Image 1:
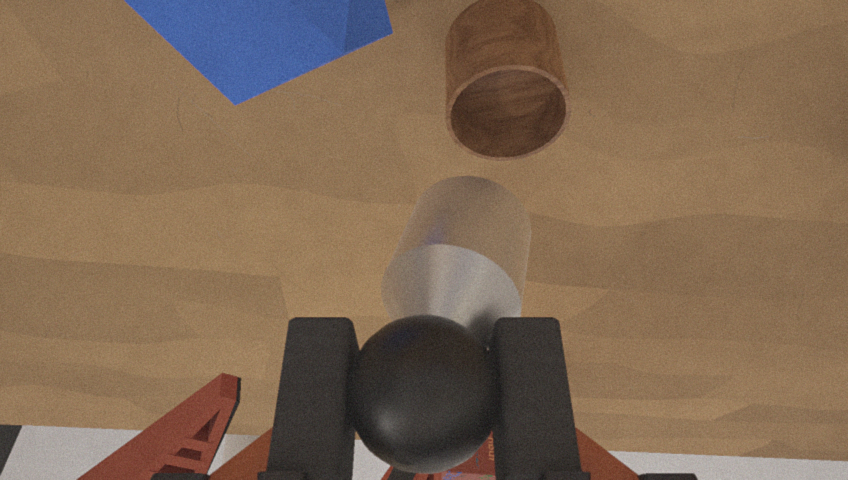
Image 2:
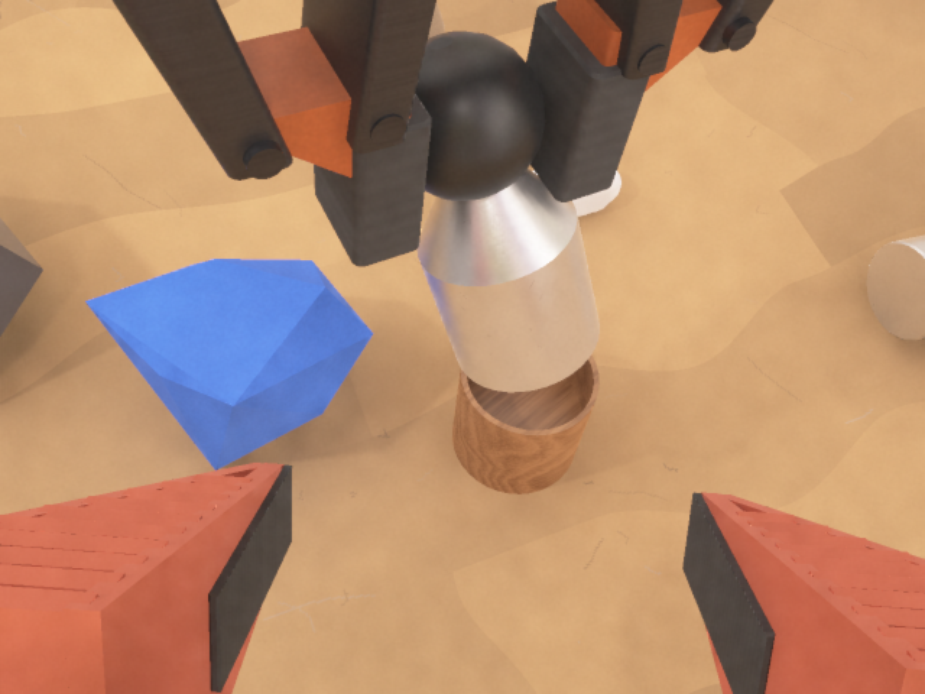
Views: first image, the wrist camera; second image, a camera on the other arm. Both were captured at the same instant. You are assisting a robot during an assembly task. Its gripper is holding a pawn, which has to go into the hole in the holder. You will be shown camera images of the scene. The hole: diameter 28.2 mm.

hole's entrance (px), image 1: (507, 117)
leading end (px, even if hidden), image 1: (470, 227)
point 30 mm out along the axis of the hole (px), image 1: (517, 212)
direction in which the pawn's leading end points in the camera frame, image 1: [0.23, -0.57, 0.79]
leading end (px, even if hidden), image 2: (527, 338)
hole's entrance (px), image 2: (530, 374)
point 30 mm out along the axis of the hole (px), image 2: (551, 289)
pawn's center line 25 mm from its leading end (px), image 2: (496, 233)
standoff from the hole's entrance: 0.0286 m
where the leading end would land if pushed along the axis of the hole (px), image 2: (508, 415)
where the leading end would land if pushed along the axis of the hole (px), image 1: (467, 138)

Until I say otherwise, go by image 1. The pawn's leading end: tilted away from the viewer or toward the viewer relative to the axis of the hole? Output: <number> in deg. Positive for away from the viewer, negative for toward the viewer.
+19

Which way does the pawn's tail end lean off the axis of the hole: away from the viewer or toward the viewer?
toward

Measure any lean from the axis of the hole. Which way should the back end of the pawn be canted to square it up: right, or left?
It should be canted right.

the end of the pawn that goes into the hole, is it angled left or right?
right

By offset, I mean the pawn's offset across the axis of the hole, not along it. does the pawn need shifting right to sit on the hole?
yes

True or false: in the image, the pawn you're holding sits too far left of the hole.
True

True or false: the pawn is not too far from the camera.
False

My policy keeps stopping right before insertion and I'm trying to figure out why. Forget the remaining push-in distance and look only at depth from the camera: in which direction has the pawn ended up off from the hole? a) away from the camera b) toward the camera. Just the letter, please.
a
